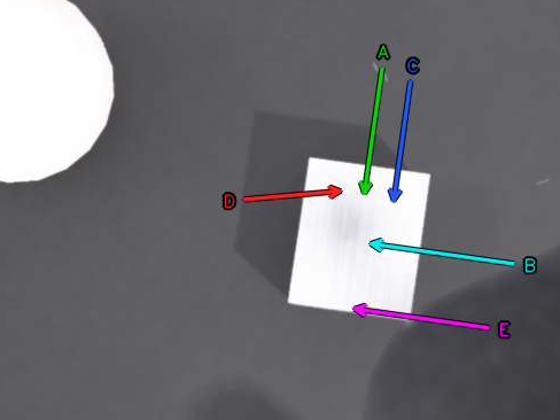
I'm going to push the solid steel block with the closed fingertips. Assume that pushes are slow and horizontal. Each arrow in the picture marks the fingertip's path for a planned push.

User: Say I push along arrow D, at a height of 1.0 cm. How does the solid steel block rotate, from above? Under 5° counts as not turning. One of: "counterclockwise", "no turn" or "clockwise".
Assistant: clockwise
